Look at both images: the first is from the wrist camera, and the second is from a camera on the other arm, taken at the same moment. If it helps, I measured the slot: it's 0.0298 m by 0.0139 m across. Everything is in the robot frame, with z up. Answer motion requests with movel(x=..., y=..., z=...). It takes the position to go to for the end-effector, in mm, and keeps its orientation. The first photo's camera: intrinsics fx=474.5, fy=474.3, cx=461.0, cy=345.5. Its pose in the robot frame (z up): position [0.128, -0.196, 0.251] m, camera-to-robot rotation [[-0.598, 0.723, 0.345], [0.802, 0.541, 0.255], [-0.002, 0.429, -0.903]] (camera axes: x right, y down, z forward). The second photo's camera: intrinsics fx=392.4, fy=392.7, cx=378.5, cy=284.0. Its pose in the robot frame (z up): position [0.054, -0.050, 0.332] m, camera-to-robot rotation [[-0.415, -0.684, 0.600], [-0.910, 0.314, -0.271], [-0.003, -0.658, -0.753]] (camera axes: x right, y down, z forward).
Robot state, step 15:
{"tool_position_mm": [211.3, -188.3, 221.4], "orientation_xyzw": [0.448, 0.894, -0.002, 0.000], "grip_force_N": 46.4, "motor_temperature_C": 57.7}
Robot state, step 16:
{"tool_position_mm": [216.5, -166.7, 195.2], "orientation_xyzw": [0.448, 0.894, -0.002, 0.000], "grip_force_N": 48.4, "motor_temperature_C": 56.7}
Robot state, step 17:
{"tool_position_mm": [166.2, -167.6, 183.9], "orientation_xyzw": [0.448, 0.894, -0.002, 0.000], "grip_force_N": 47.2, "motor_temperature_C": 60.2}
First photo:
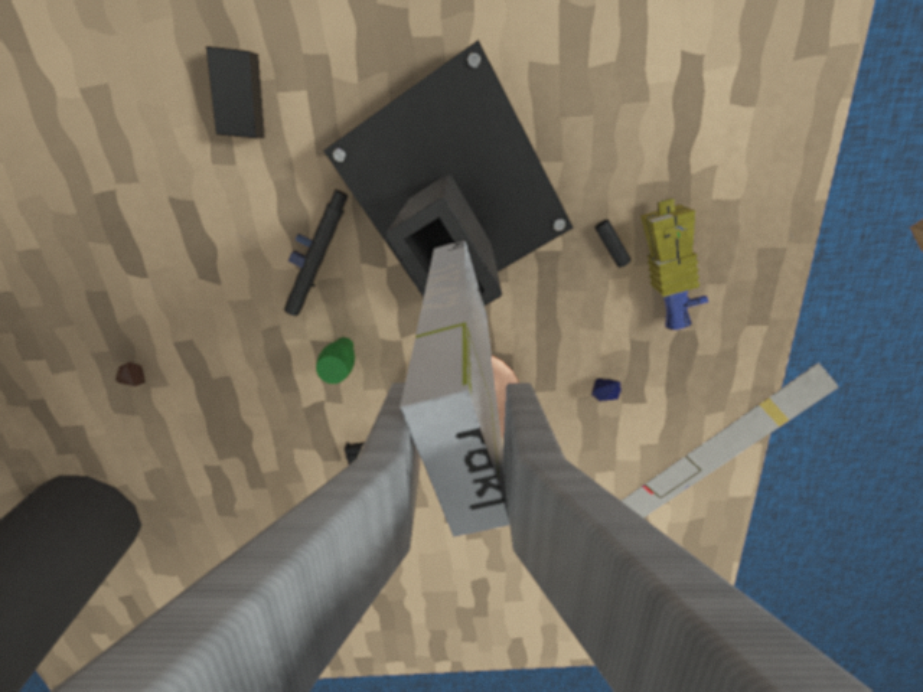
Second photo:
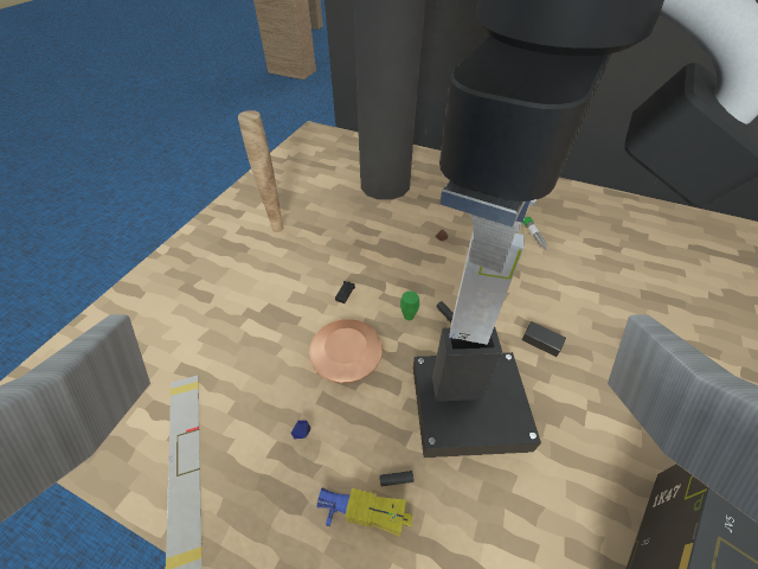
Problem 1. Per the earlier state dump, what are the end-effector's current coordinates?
[166.2, -167.6, 183.9]

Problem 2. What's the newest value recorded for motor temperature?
60.2 C

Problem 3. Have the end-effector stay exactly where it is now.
movel(x=166.2, y=-167.6, z=183.9)
